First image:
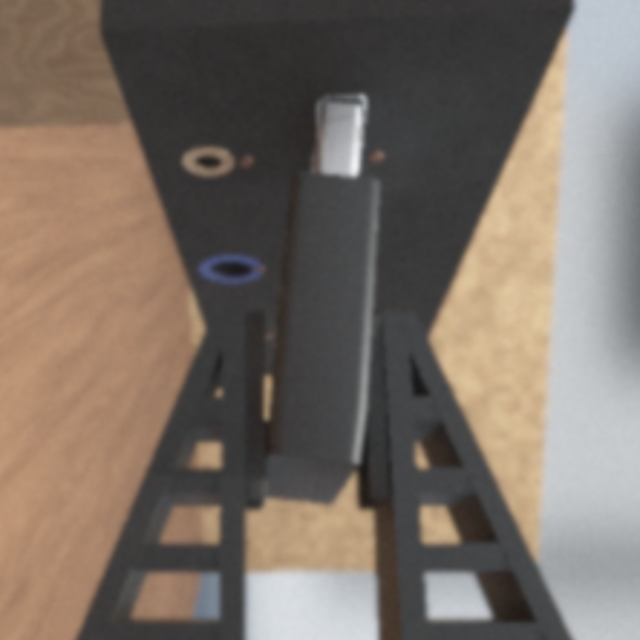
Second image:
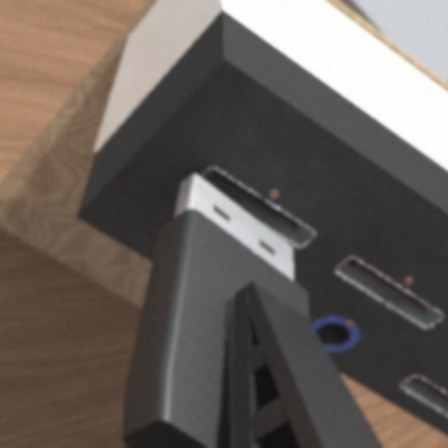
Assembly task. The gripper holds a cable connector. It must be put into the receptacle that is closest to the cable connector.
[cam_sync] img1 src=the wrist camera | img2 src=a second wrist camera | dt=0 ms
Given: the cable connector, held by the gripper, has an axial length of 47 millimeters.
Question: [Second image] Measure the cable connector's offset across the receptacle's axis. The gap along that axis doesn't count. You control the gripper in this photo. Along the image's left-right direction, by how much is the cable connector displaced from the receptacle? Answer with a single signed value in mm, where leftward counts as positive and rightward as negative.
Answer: +4.5 mm
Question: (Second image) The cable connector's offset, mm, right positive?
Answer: -4.5 mm
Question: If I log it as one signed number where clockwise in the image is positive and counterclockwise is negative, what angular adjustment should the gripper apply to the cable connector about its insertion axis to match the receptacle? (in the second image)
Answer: -4°
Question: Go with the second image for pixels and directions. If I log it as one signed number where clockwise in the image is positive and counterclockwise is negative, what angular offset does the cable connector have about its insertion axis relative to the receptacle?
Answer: 4°
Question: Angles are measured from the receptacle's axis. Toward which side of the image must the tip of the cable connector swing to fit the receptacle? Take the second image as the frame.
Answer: Left
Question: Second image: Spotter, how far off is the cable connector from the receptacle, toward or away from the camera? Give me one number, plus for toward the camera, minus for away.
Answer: +2.1 mm
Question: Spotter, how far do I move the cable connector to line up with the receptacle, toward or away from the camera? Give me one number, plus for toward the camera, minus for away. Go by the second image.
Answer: -2.1 mm
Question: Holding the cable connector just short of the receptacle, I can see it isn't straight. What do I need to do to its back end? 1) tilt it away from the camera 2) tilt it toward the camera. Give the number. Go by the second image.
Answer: 2
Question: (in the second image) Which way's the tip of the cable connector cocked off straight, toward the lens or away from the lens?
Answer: Toward
